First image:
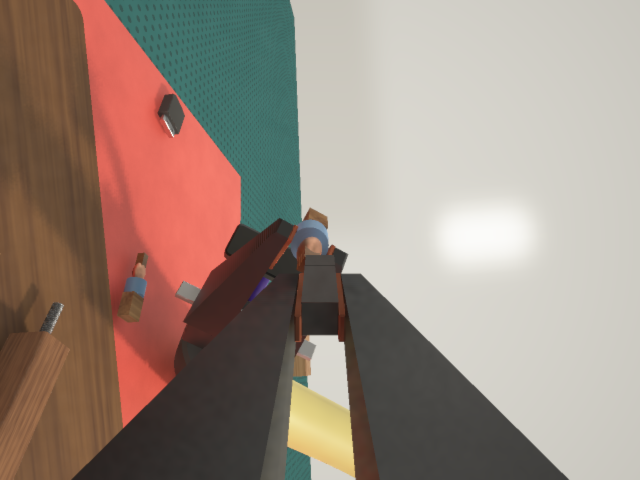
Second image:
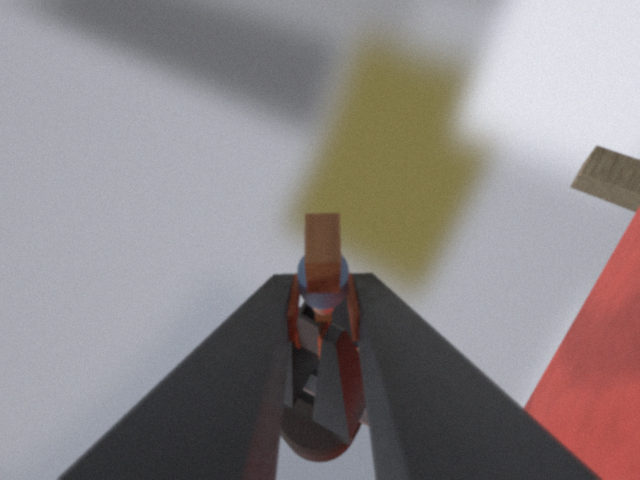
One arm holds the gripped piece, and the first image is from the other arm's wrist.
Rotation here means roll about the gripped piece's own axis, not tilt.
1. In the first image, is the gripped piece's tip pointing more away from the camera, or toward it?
toward
